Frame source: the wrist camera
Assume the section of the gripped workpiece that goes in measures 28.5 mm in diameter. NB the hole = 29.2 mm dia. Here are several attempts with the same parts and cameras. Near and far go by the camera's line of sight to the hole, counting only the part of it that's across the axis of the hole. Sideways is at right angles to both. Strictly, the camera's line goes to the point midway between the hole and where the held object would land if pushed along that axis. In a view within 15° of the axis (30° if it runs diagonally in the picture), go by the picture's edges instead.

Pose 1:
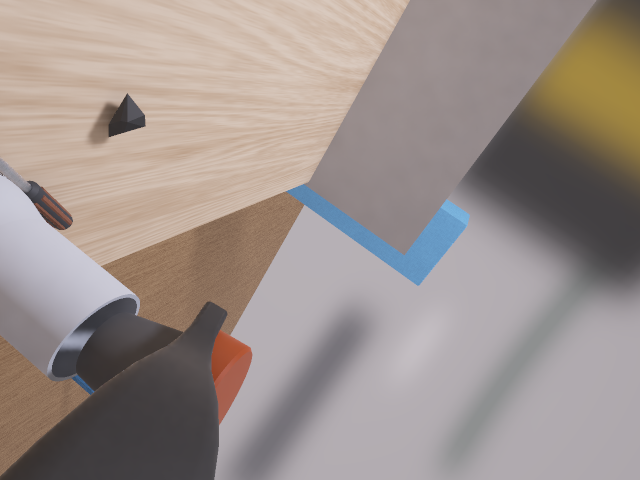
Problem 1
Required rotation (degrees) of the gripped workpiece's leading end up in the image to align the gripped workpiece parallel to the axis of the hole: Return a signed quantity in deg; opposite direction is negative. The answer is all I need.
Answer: 7

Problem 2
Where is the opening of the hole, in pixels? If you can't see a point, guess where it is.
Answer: (97,336)

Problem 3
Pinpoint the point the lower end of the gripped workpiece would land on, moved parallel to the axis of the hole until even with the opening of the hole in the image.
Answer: (97,336)

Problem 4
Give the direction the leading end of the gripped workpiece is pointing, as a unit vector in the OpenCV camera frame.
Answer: [-0.88, -0.46, 0.15]

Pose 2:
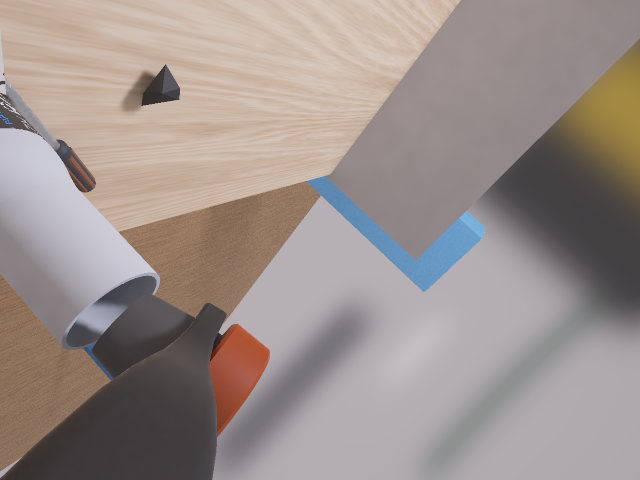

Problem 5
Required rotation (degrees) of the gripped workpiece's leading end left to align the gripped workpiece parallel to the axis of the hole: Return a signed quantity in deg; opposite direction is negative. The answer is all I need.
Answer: -9

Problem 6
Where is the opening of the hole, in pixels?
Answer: (114,311)

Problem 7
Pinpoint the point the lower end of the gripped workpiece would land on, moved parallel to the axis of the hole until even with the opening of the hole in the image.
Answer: (109,308)

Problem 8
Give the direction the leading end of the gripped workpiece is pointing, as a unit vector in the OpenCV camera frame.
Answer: [-0.76, -0.65, -0.07]

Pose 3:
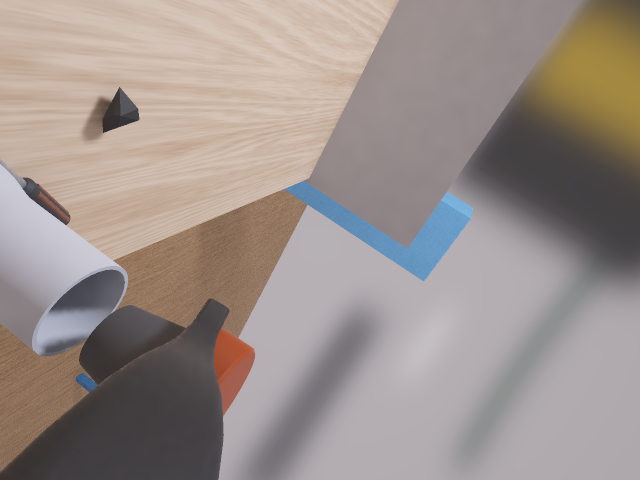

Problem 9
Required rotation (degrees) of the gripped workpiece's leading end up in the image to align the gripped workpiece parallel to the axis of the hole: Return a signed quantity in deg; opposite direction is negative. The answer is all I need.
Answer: 3

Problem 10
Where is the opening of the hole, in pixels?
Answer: (84,310)

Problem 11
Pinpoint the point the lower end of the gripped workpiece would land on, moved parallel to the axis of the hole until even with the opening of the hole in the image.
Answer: (87,317)

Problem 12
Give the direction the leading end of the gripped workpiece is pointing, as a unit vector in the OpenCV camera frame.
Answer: [-0.85, -0.51, 0.16]

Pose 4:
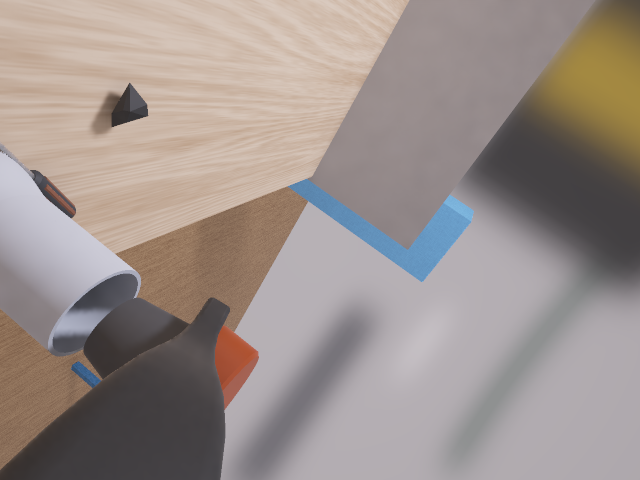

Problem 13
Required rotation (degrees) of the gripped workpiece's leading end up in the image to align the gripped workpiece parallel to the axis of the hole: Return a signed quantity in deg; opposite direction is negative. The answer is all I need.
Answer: 0

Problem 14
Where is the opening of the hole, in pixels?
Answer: (98,312)

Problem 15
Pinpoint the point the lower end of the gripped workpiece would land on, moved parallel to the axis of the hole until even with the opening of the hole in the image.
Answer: (98,312)

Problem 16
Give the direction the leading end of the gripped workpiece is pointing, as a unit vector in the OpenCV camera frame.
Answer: [-0.80, -0.58, 0.15]

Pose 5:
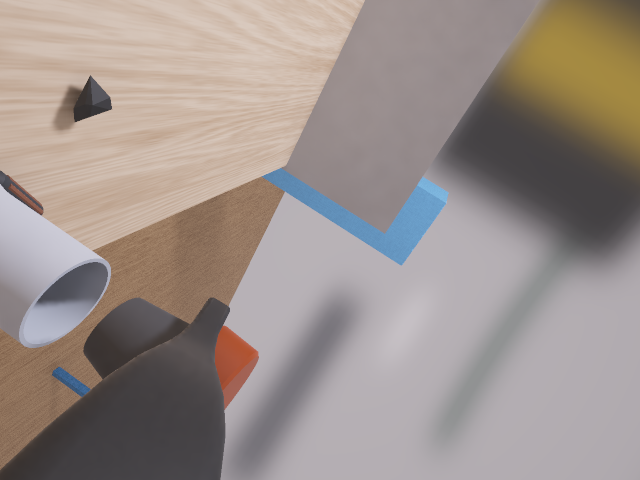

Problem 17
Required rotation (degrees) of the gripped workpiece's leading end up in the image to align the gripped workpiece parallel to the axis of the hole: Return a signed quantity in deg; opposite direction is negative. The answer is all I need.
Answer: -4

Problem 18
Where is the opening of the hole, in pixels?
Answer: (69,302)

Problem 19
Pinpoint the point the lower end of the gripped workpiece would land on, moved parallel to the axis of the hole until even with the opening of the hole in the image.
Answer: (73,296)

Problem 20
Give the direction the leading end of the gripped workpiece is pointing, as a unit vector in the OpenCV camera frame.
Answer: [-0.80, -0.58, 0.15]

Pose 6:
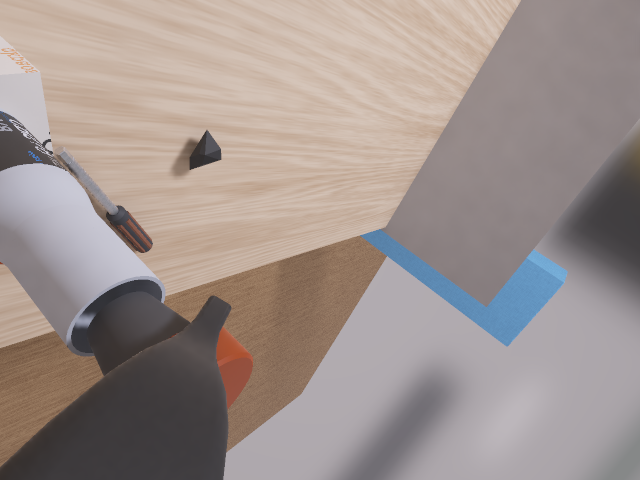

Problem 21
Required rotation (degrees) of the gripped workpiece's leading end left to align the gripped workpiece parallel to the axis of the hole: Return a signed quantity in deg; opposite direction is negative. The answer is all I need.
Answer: 0

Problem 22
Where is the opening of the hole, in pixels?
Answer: (120,316)

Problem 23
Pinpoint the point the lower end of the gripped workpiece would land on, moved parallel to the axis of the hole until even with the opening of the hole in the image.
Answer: (120,316)

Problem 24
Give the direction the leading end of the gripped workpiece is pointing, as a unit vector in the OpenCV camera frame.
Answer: [-0.72, -0.58, 0.37]

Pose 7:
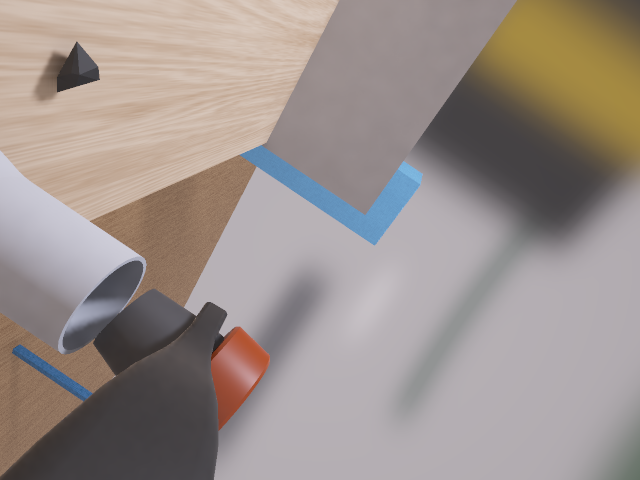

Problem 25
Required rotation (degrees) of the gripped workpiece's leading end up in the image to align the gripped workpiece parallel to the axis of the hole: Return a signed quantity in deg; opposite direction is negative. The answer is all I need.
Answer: -9

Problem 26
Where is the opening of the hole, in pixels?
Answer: (106,304)

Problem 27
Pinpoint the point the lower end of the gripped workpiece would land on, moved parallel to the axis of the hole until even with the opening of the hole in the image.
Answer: (111,306)

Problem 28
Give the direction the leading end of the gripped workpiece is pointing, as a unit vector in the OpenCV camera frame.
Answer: [-0.71, -0.70, -0.04]

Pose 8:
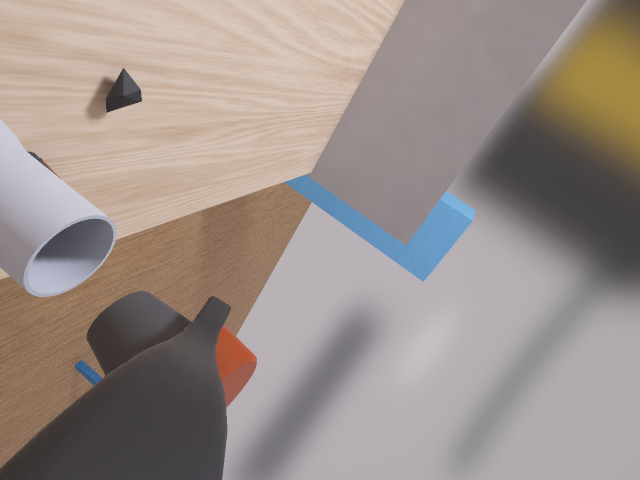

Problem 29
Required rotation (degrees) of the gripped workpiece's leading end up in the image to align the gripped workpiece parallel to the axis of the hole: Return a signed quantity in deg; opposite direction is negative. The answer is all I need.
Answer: -6

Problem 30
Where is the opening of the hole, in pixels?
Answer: (74,256)

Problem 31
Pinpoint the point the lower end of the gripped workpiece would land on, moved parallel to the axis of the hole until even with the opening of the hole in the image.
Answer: (62,267)

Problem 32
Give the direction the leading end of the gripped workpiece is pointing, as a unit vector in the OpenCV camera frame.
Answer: [-0.73, -0.63, 0.26]
